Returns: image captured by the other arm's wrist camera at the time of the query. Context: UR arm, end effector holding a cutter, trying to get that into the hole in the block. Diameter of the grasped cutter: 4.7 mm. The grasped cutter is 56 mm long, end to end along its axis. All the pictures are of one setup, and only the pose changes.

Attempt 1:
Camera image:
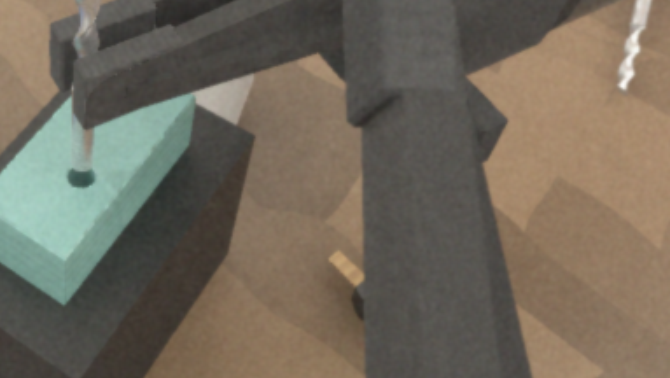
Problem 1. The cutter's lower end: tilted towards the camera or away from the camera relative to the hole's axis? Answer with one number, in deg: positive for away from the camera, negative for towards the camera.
0

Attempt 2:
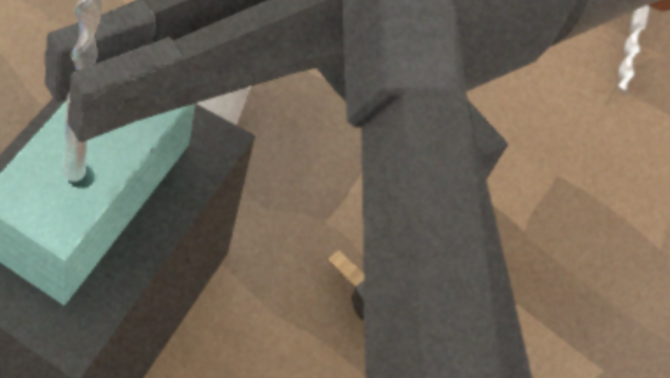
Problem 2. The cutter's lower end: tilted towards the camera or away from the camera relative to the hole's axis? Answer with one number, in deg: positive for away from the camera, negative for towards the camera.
+1

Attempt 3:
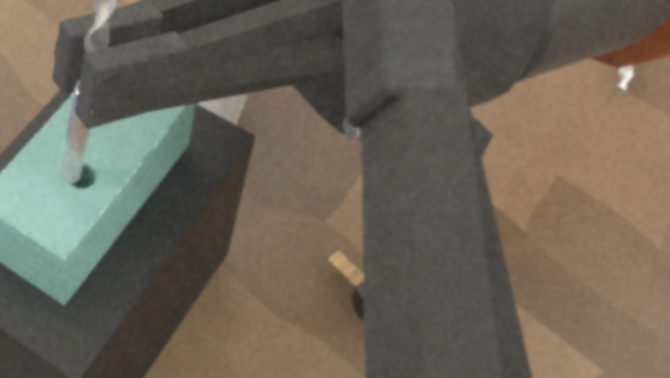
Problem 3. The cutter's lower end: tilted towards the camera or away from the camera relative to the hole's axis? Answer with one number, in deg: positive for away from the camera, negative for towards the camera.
-8
